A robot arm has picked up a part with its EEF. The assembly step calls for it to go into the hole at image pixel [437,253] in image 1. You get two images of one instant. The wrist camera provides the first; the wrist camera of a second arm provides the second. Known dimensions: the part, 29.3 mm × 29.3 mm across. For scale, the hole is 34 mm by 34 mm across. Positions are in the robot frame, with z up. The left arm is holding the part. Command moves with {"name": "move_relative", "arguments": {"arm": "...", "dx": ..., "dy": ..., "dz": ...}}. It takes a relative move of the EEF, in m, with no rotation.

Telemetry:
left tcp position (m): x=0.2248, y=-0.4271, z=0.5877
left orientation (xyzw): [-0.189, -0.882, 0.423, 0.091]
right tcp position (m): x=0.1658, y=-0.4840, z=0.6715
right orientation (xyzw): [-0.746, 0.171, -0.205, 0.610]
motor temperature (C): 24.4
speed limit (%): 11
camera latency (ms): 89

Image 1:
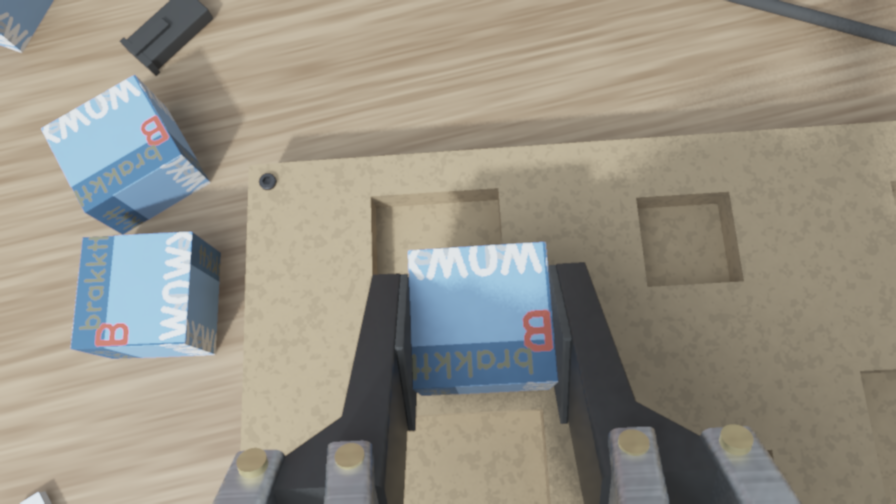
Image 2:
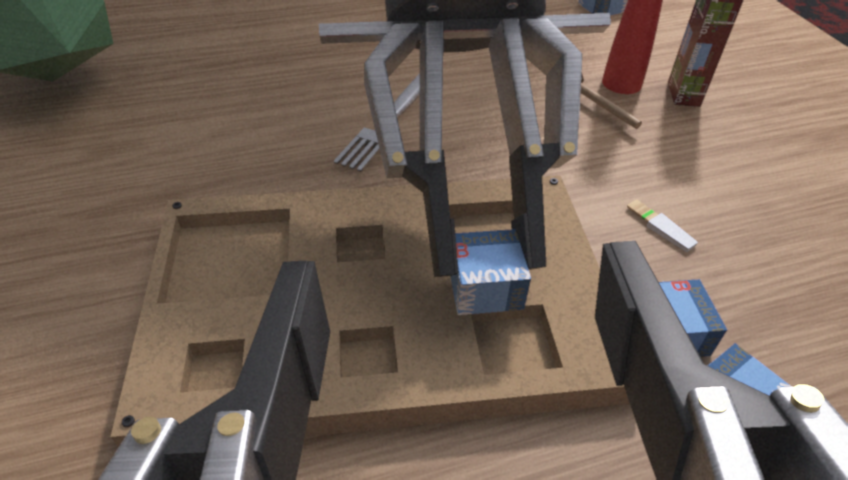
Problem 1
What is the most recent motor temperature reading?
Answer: 24.4 C
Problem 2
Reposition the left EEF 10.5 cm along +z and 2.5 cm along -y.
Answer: {"name": "move_relative", "arguments": {"arm": "left", "dx": 0.0000, "dy": -0.0250, "dz": 0.1050}}
